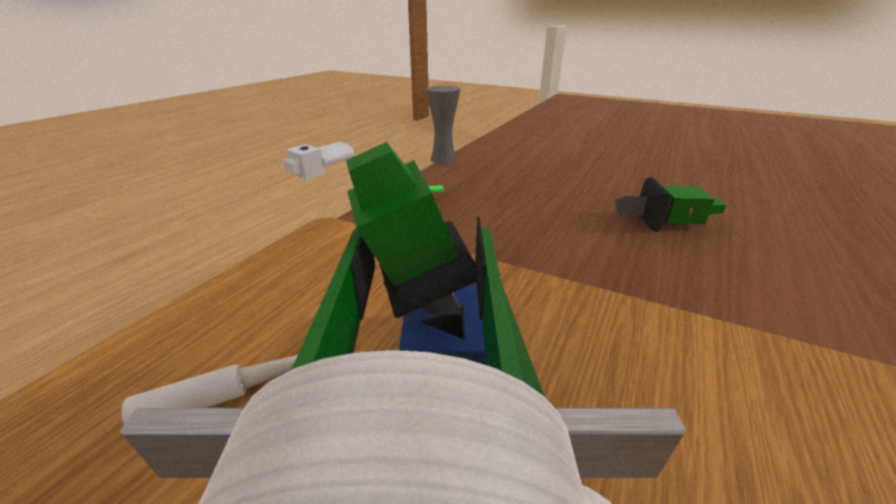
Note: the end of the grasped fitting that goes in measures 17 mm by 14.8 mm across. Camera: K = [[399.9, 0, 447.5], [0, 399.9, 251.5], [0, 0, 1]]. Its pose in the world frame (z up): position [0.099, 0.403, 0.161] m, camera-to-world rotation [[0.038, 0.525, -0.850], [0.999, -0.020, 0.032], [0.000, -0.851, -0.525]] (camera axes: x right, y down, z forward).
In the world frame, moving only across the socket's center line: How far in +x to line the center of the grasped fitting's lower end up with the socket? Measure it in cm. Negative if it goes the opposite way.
0.34
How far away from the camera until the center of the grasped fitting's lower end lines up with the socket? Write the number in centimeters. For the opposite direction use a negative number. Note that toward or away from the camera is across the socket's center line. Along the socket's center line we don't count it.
-0.34
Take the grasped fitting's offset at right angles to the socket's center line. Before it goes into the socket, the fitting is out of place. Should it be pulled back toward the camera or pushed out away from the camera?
Pulled back
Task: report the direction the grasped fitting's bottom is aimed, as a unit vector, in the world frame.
[-0.24, 0.30, -0.92]
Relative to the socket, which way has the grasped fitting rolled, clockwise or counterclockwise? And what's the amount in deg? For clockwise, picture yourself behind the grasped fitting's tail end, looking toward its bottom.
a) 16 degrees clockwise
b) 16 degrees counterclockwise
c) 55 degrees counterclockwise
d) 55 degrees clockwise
b
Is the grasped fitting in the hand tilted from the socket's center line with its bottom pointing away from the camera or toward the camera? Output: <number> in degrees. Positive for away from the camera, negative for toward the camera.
15
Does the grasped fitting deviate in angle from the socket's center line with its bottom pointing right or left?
Right
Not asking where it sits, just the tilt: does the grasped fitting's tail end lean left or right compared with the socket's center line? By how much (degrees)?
Left, 17 degrees
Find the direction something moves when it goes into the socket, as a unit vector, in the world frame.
[0.00, 0.00, -1.00]
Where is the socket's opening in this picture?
(448, 321)
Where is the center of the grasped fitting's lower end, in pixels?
(447, 307)
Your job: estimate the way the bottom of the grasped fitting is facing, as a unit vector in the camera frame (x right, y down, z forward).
[0.29, 0.65, 0.70]
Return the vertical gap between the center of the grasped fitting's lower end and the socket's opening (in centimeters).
0.50 cm
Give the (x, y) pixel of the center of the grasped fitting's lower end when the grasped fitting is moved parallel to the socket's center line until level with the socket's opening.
(447, 316)
